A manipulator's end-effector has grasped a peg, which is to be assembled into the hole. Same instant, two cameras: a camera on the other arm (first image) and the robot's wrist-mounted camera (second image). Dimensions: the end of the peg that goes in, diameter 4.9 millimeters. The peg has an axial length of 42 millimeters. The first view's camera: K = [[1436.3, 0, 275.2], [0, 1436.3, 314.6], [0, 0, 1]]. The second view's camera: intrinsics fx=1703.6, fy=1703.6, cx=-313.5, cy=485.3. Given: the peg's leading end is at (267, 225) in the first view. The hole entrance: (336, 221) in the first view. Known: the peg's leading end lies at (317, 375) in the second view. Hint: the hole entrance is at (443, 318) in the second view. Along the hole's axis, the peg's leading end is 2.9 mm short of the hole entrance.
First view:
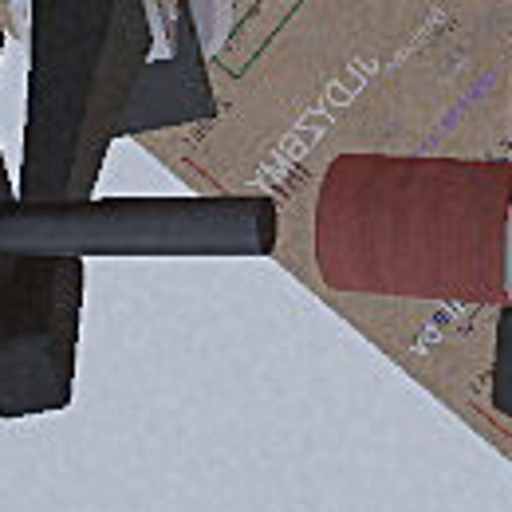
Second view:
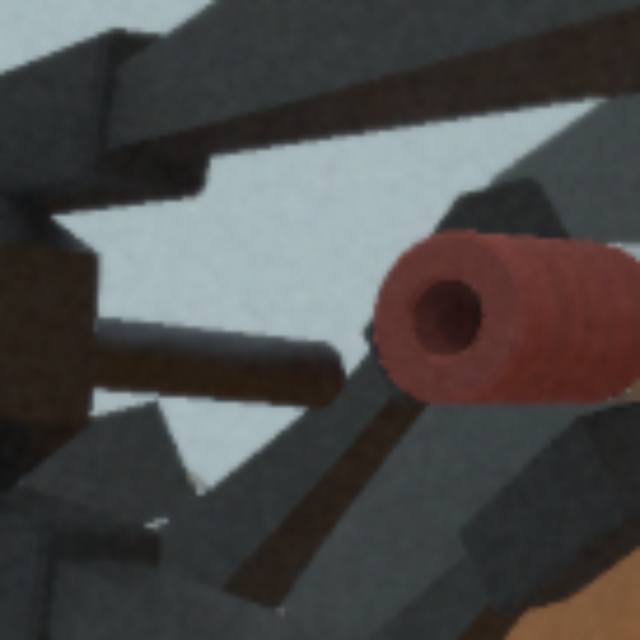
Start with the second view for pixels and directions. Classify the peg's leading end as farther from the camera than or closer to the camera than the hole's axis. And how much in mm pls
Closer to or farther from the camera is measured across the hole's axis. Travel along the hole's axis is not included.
Farther, 7.8 mm
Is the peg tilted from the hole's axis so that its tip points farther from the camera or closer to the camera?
Closer
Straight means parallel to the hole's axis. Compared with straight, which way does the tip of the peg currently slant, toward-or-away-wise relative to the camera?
Toward the camera
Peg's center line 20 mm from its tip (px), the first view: (49, 227)
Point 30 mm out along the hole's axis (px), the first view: (32, 199)
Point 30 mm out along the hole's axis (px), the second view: (123, 305)
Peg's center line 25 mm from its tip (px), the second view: (45, 348)
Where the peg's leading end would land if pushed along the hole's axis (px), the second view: (343, 375)
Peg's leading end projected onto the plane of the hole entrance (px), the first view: (300, 227)
